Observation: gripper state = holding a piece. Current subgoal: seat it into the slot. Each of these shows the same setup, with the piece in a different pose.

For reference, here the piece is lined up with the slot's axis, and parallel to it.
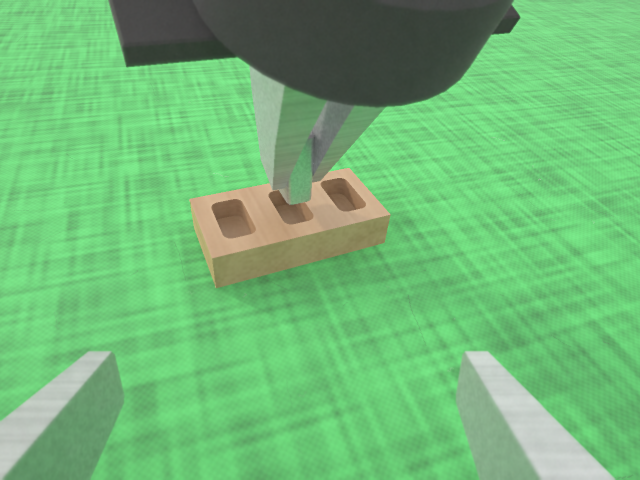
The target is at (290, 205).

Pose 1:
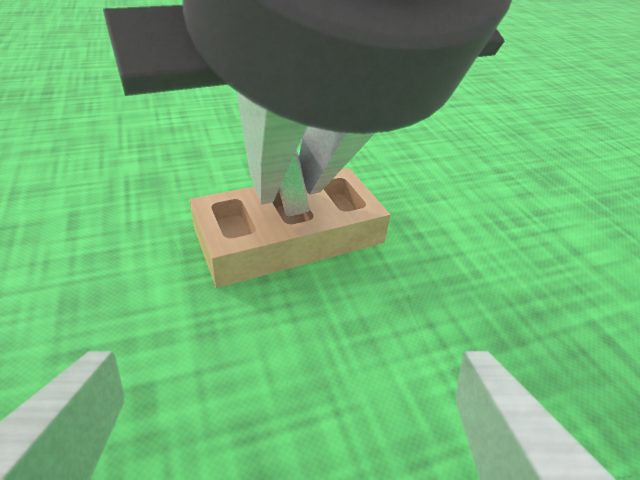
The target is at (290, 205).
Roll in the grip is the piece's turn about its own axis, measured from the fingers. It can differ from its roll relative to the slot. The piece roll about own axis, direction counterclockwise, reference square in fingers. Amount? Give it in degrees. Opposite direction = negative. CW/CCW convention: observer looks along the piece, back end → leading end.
-13
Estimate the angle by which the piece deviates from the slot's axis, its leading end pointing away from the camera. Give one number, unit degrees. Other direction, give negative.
4
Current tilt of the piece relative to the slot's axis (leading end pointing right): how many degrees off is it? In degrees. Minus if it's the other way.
12
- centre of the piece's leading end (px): (294, 199)
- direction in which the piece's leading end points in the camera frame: [0.14, 0.69, 0.71]

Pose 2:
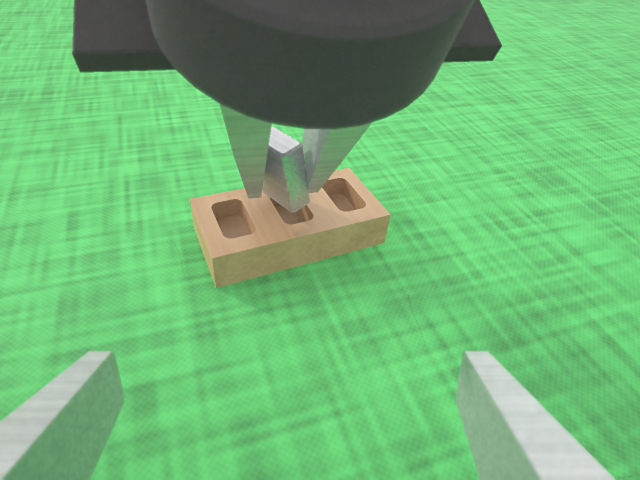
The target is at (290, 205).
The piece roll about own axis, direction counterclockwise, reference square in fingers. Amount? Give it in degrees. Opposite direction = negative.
30
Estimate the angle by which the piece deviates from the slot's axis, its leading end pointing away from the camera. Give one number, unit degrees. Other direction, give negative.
6
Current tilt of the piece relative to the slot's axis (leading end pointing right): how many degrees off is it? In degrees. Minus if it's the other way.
9
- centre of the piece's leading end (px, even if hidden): (286, 197)
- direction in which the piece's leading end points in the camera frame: [0.09, 0.67, 0.74]

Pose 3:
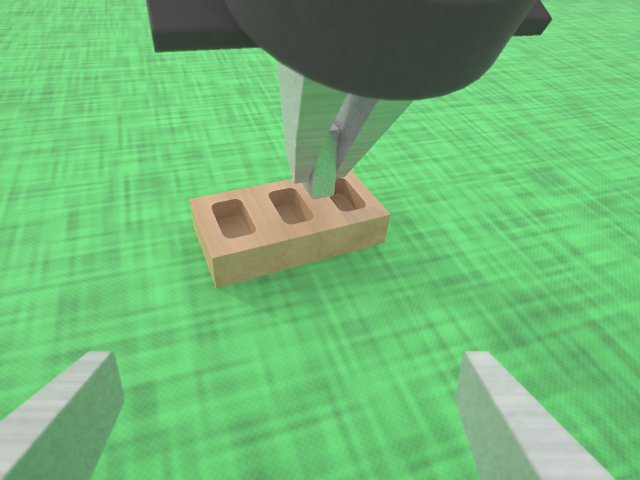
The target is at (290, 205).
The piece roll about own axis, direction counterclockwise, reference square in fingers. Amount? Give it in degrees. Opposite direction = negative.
3
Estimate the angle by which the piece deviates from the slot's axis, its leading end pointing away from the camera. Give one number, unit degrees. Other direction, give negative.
0
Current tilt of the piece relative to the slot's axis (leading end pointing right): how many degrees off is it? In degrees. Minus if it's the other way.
0
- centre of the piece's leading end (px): (314, 184)
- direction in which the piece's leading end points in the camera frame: [-0.06, 0.75, 0.66]

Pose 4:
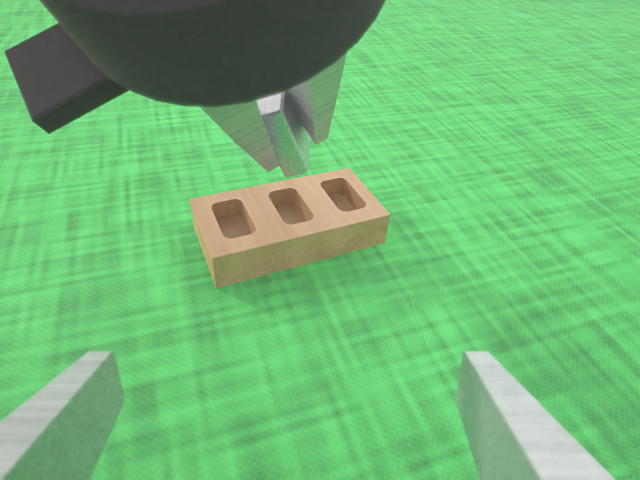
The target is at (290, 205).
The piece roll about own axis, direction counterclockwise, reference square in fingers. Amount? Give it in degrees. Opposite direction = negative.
-26
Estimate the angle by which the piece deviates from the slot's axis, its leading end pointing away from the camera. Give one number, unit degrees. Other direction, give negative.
9
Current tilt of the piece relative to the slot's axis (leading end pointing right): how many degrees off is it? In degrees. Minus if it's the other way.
21
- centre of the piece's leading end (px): (297, 158)
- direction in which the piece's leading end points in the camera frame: [0.30, 0.60, 0.74]

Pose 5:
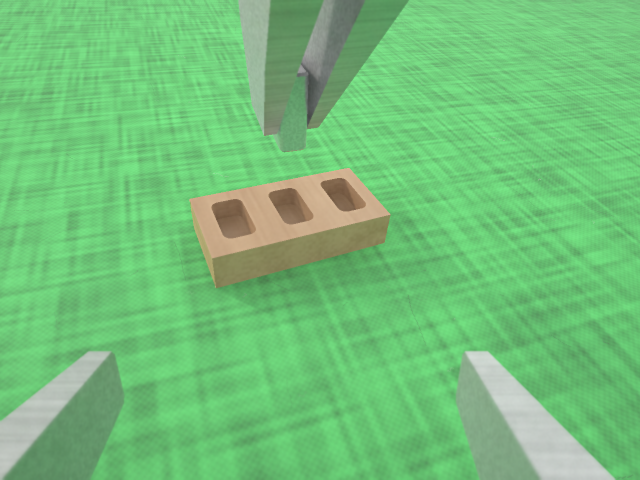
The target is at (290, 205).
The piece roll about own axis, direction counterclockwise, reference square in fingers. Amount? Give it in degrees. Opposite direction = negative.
-6
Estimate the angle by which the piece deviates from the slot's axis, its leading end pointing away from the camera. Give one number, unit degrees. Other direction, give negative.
1
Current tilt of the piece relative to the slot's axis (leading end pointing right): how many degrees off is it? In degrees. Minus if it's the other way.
1
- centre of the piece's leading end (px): (286, 138)
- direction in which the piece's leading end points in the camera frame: [-0.05, 0.73, 0.68]

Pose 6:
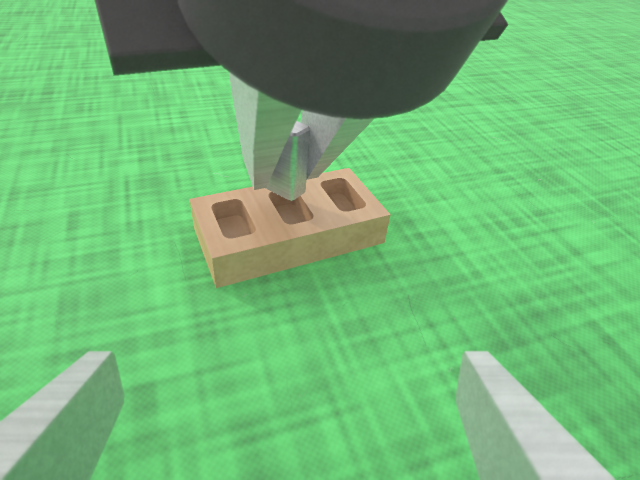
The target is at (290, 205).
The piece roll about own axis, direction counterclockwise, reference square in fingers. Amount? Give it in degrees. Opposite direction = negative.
30
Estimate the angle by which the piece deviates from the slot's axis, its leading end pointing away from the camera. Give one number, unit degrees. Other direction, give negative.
-1
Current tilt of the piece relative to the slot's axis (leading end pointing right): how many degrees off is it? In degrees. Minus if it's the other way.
-1
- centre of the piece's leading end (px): (279, 187)
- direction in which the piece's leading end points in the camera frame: [-0.09, 0.76, 0.64]
